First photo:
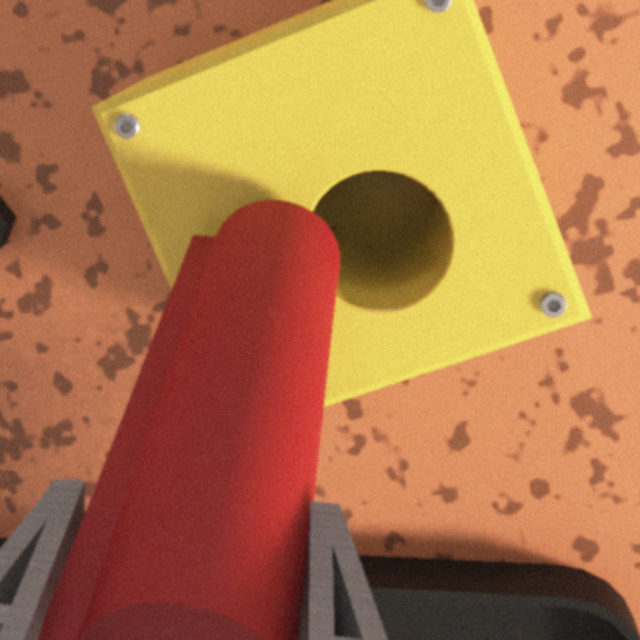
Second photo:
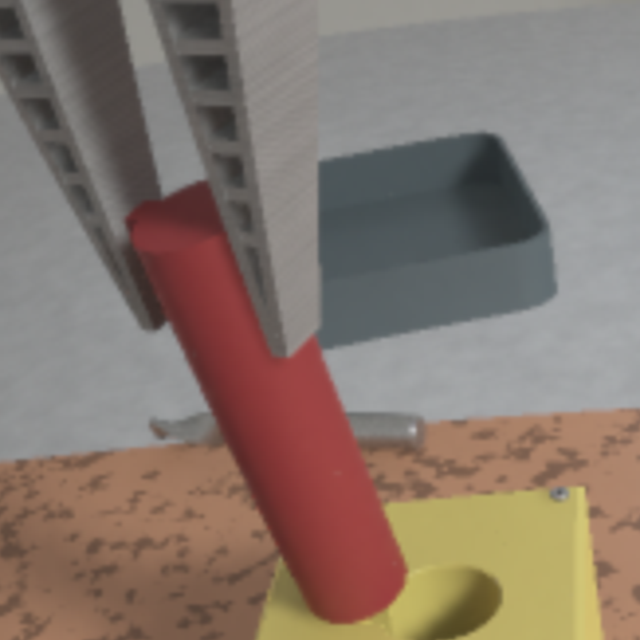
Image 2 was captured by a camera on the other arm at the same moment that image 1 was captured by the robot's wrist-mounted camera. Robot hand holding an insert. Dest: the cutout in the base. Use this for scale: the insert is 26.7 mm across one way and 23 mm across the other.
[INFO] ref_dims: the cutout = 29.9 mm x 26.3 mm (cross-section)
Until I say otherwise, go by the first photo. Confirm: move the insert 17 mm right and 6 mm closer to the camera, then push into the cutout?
Not yet. Tilt the insert's back end 12° closer to the camera, pivoting on its tip. Roll it 27° counterclockwise, as seen from its back end. Then make that move, and push it straight in.
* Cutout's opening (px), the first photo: x=378, y=241
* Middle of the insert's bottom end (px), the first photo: x=275, y=257
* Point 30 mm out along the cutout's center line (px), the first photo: x=376, y=293
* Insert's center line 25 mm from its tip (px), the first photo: x=259, y=331
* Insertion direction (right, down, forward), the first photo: [0.13, -0.22, 0.97]
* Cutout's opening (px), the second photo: x=439, y=602
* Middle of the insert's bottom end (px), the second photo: x=355, y=582
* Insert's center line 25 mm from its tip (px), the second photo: x=317, y=499
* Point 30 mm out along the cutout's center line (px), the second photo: x=413, y=480
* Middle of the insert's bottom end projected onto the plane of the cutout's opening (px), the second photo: x=359, y=596
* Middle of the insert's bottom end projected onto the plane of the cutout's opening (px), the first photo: x=277, y=252
